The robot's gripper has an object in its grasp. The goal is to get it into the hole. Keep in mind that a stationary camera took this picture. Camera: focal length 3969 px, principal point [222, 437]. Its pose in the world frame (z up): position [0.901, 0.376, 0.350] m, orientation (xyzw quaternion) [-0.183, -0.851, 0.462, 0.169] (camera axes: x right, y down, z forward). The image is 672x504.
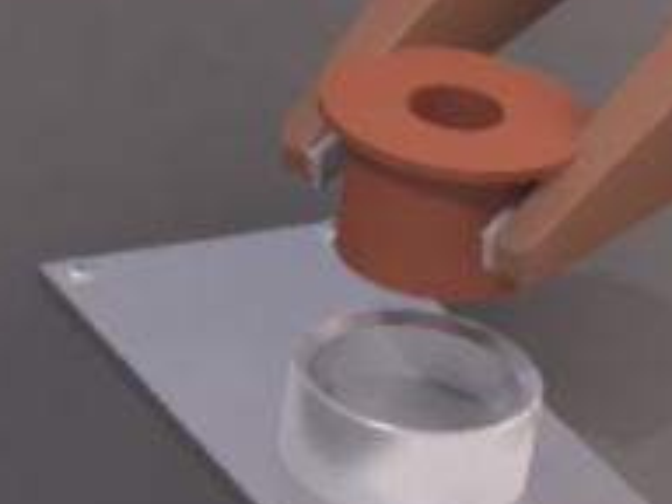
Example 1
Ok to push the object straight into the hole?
Yes. It's lined up and straight, so slide it straight in.

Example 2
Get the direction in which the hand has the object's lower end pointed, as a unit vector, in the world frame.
[0.00, 0.00, -1.00]

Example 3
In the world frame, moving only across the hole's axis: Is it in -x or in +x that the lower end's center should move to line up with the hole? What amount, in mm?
0.4 mm -x

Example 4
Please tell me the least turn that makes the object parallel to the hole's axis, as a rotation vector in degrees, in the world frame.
[0, 0, 0]

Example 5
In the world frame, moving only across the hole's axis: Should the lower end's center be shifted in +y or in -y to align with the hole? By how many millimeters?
1.1 mm +y
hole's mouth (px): [417, 368]
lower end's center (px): [431, 252]
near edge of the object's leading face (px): [423, 299]
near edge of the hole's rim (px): [408, 421]
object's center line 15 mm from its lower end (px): [444, 171]
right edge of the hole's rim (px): [522, 386]
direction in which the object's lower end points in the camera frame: [-0.12, 0.85, 0.51]
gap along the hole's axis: 21.6 mm
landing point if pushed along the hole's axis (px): [412, 365]
